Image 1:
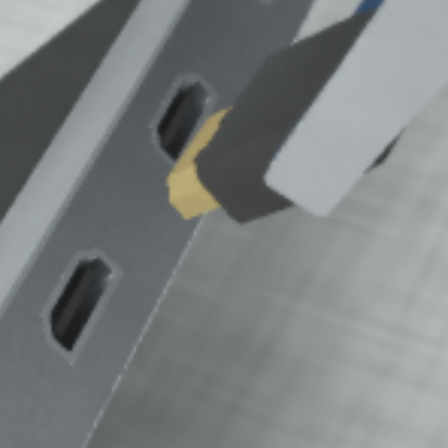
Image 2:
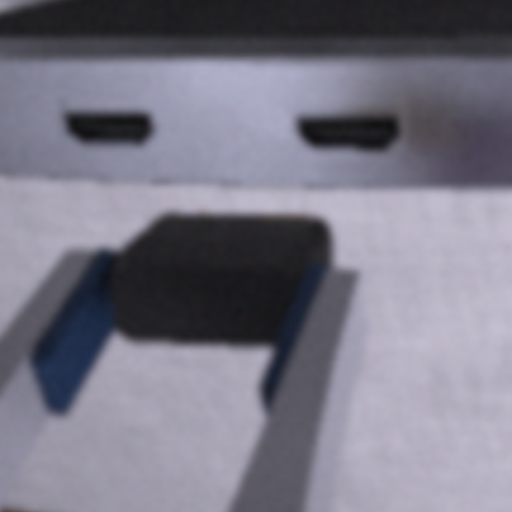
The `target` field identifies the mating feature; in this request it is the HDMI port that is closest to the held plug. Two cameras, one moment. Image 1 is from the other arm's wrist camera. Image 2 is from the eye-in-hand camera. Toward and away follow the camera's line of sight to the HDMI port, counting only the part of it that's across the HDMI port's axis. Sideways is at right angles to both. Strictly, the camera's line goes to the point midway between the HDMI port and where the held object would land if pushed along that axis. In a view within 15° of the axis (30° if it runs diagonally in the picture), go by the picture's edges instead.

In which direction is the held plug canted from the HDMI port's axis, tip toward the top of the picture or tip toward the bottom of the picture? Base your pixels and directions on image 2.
down

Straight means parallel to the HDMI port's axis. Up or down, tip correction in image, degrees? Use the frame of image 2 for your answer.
Up 3°

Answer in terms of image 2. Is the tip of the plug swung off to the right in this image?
No.

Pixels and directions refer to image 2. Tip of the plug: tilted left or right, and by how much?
Left by 8°

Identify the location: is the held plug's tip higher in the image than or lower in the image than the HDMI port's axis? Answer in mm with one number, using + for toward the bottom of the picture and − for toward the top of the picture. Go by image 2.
5.7

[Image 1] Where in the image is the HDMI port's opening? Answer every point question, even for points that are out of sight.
[78, 299]

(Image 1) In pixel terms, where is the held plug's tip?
[200, 161]

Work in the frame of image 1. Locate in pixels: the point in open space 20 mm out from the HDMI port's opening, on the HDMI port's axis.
[185, 239]

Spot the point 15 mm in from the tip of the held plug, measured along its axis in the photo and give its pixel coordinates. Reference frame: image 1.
[294, 122]

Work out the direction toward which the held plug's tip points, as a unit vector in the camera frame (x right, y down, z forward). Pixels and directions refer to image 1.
[-0.54, 0.18, 0.82]

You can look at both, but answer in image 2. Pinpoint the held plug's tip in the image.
[260, 232]

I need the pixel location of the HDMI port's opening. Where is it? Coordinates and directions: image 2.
[348, 132]

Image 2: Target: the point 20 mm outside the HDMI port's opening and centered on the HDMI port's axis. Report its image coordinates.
[303, 170]

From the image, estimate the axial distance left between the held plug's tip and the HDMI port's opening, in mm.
26.8 mm

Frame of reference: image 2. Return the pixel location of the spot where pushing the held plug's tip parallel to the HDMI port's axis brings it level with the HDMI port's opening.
[326, 173]

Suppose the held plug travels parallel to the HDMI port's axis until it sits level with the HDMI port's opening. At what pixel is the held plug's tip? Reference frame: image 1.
[57, 249]

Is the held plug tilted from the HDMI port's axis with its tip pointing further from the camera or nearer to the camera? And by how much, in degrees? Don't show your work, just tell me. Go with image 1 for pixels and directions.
further, 6°

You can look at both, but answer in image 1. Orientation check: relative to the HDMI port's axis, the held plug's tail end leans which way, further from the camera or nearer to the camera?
nearer
